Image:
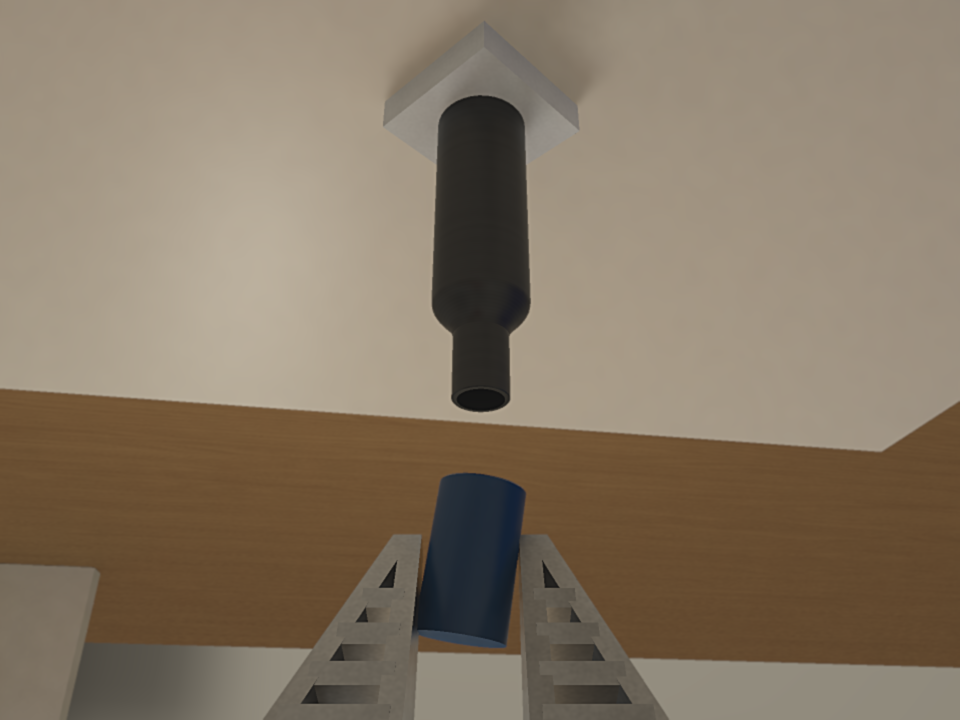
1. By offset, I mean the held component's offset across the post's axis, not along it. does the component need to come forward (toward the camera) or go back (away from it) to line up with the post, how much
forward, 3.9 mm

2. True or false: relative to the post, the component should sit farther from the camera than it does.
False

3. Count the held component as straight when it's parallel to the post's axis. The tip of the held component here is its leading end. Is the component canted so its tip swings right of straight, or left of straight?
Right

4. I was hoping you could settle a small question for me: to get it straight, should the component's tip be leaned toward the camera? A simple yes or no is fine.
No

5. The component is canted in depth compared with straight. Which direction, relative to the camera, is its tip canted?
Toward the camera
